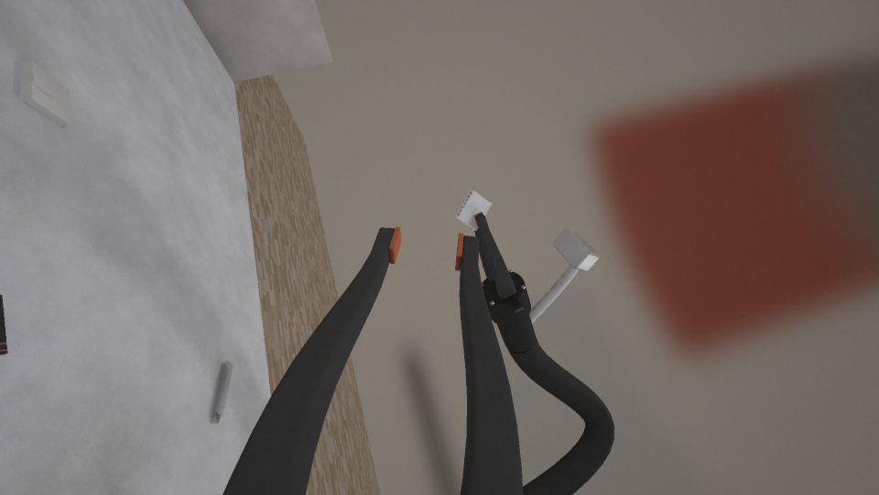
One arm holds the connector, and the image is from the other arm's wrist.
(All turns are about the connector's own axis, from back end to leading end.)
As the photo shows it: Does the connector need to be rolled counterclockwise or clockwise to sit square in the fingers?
clockwise

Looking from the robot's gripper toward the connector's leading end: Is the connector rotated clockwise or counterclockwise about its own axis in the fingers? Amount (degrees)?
clockwise, 17°

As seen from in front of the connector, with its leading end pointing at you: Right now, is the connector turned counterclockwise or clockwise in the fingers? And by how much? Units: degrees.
counterclockwise, 17°

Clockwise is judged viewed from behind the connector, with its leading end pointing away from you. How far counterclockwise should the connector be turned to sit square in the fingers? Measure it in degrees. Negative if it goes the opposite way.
+17
